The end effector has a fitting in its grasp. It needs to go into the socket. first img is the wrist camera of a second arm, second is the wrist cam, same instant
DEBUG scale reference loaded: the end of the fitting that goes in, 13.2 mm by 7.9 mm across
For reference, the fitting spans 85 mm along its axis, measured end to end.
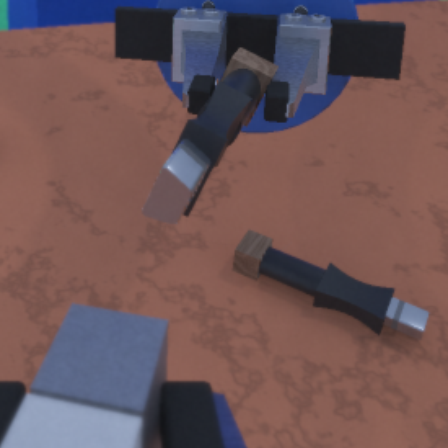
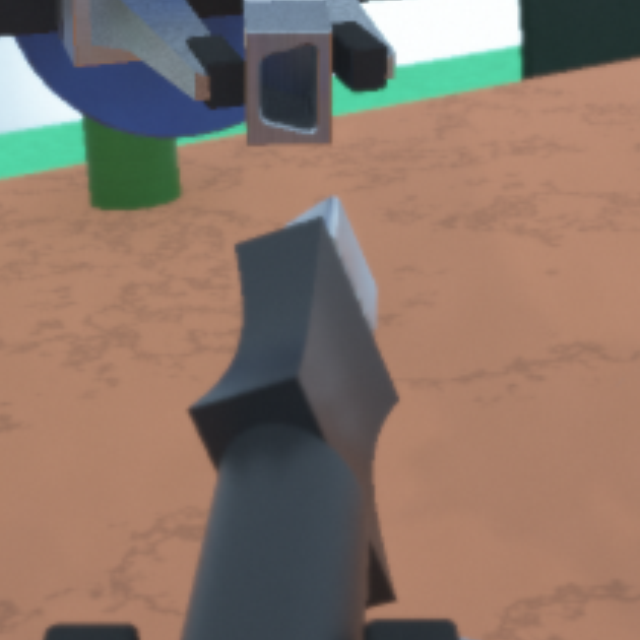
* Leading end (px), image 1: (167, 199)
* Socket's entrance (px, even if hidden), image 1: (119, 369)
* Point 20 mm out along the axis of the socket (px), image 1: (148, 285)
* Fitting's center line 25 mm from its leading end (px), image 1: (198, 153)
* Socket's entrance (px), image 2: (288, 89)
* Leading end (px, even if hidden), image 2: (326, 253)
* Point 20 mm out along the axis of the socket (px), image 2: (294, 139)
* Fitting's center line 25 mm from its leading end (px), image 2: (311, 372)
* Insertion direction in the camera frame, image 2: [-0.01, -0.28, 0.96]
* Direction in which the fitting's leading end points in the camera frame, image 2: [0.12, -0.27, 0.95]
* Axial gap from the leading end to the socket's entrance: 52 mm
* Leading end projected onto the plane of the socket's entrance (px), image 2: (304, 95)
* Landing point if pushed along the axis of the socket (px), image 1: (103, 372)
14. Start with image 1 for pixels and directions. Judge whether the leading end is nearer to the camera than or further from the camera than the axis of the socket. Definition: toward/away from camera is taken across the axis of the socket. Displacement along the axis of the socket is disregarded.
Further
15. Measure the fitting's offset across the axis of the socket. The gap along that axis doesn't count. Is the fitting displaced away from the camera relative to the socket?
Yes
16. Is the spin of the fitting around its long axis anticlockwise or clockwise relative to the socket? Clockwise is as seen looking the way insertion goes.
Anticlockwise
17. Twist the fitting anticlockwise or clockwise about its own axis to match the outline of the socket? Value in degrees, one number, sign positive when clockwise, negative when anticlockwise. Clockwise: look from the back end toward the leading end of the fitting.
22
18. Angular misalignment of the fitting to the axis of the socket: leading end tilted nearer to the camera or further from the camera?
Further
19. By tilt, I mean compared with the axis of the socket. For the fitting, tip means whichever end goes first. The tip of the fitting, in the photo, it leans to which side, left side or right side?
left
